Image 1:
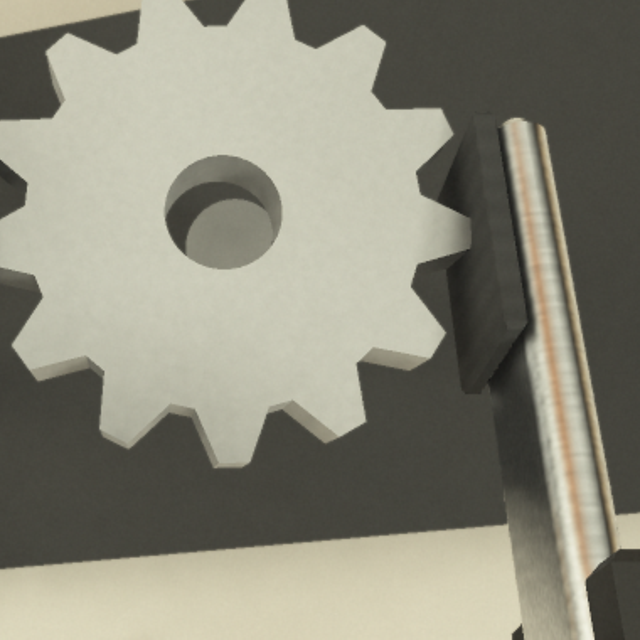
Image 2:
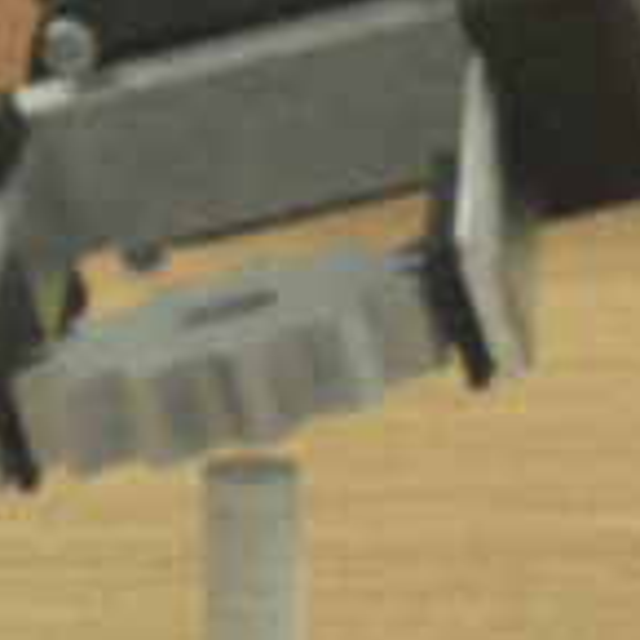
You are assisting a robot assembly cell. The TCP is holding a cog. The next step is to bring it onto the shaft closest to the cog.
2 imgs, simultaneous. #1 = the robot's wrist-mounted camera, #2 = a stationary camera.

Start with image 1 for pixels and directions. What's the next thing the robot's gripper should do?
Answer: Swing the cog's tail end 15.2° to the left, pivoting on its bottom. Then slide it straight on.
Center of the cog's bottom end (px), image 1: (217, 234)
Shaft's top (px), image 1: (232, 245)
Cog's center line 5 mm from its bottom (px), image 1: (221, 219)
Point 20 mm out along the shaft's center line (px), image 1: (178, 188)
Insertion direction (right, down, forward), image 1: [0.26, 0.20, 0.94]
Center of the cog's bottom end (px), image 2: (250, 396)
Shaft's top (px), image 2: (251, 469)
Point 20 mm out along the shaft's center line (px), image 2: (246, 230)
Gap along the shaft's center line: 6.1 mm
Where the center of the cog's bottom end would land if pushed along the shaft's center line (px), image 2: (252, 468)
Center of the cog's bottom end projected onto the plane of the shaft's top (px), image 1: (232, 249)

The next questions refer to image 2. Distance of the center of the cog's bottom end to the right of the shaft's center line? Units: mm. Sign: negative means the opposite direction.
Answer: 0.1

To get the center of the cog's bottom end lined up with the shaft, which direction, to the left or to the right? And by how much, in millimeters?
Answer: Left, 0.1 mm
